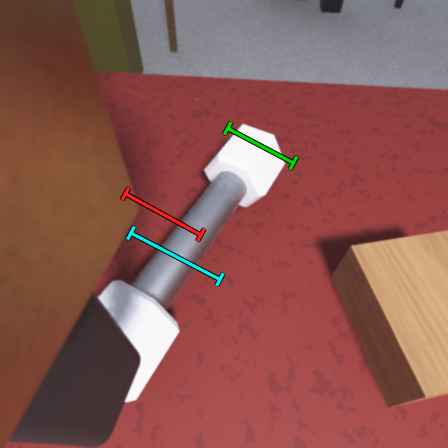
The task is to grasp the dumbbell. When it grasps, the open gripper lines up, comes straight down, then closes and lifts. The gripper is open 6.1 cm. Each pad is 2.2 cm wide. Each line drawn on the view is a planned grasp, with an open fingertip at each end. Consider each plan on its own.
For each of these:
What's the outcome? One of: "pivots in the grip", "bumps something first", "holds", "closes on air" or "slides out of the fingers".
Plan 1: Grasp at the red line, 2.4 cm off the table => bumps something first
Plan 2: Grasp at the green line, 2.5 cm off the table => slides out of the fingers
